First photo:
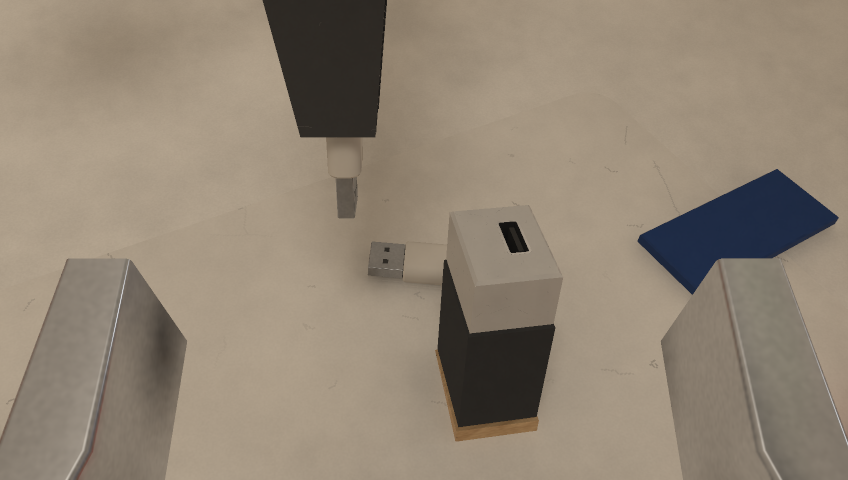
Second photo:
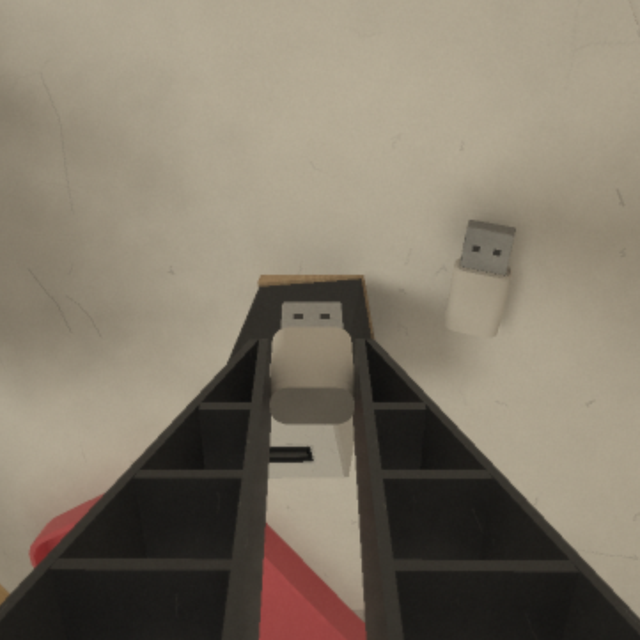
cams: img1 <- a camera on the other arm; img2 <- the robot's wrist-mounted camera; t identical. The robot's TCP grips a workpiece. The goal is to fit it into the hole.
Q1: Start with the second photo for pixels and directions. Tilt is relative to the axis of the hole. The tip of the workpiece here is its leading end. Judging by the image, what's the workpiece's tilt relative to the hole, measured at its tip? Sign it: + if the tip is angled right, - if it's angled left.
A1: -9°
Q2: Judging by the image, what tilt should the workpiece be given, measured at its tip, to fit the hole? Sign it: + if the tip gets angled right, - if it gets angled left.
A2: 9°
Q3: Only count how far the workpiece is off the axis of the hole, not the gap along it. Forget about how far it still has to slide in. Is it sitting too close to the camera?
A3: Yes
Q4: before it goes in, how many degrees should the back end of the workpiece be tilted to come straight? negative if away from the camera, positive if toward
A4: -4°
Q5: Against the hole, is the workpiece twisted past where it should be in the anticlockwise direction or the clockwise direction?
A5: clockwise
